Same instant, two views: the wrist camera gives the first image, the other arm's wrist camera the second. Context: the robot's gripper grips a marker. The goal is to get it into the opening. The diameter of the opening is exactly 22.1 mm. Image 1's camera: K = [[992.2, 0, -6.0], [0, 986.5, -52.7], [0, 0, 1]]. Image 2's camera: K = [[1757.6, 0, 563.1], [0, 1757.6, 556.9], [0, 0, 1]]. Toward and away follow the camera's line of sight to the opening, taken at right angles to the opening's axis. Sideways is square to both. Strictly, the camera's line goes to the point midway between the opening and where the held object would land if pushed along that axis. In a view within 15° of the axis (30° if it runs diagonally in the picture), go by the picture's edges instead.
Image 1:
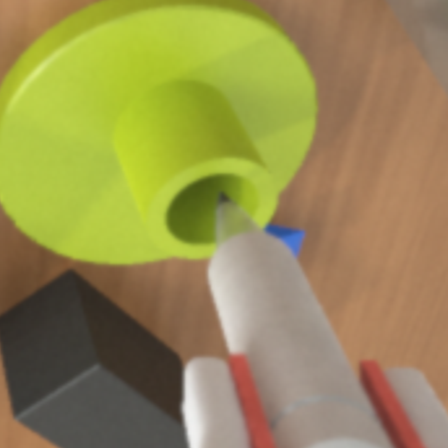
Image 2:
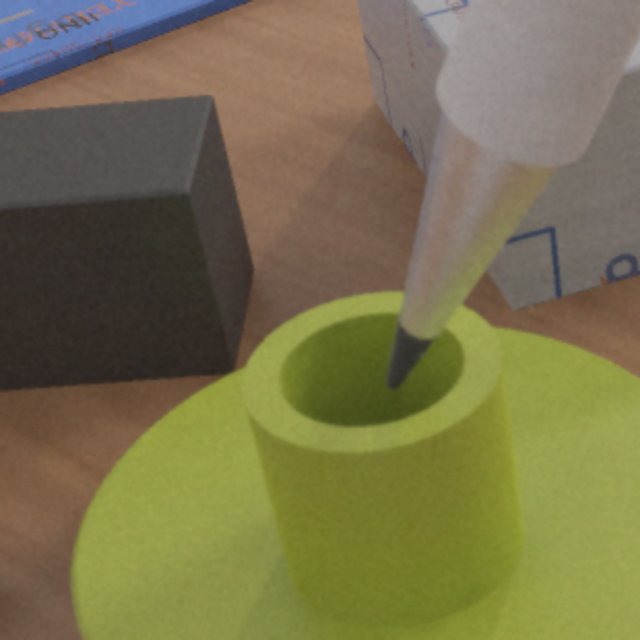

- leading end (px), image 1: (222, 195)
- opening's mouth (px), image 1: (212, 210)
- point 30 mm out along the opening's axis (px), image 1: (264, 318)
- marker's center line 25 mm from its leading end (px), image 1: (240, 242)
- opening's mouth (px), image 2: (372, 367)
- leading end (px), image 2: (393, 384)
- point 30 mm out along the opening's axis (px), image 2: (328, 142)
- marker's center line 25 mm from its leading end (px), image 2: (465, 219)
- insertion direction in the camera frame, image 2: [0.08, 0.73, 0.68]
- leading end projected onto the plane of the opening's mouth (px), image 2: (393, 387)
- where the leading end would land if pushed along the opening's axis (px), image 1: (221, 193)
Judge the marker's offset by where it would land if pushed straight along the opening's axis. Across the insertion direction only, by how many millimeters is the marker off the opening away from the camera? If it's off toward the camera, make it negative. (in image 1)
-4 mm
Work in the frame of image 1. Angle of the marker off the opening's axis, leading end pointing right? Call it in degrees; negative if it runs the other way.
2
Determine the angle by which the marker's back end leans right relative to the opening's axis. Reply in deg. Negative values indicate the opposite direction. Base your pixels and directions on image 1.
-2
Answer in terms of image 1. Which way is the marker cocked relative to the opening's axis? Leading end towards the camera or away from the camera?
away
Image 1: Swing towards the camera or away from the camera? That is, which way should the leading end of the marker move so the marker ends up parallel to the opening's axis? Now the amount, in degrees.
27 deg towards
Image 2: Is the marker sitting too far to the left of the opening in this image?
No
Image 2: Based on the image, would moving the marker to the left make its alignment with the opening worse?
No
